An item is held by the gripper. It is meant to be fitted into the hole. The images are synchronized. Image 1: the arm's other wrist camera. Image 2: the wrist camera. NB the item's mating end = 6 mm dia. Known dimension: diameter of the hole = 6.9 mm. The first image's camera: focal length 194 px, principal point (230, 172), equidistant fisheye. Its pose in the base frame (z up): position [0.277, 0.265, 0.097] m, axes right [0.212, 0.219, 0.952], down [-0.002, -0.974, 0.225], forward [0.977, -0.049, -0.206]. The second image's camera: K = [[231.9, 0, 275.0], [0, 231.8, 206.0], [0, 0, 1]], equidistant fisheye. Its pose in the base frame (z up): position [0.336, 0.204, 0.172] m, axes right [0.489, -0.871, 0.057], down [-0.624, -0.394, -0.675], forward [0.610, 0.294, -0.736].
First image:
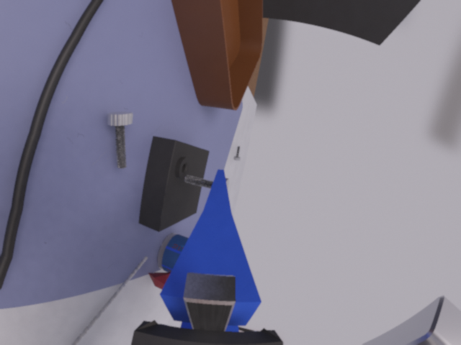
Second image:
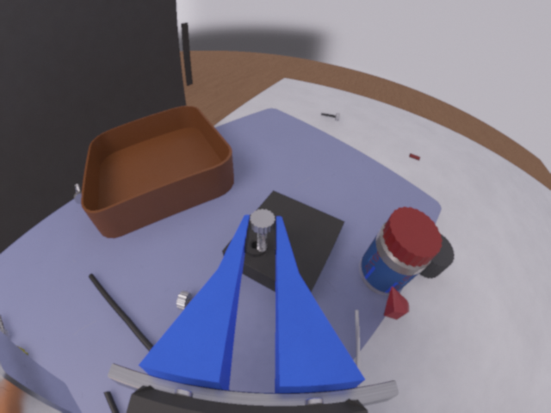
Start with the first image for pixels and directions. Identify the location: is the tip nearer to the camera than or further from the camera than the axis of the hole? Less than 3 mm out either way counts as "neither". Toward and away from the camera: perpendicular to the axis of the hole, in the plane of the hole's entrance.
neither
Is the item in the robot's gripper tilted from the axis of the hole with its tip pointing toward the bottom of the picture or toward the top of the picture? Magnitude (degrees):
down, 1°
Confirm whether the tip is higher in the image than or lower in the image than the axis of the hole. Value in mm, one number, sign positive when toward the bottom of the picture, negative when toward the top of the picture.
7.2
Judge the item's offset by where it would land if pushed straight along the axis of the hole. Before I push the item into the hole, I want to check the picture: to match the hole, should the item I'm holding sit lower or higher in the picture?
higher
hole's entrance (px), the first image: (184, 168)
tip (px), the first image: (186, 178)
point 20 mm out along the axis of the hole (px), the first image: (208, 174)
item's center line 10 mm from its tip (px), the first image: (198, 181)
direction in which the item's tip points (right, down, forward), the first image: [-0.96, -0.21, 0.18]
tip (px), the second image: (261, 248)
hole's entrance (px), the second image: (255, 244)
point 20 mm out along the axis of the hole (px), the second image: (255, 227)
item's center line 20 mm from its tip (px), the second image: (262, 230)
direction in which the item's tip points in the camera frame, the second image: [-0.06, 0.69, 0.72]
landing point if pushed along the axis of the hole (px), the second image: (261, 251)
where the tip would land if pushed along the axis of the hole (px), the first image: (181, 177)
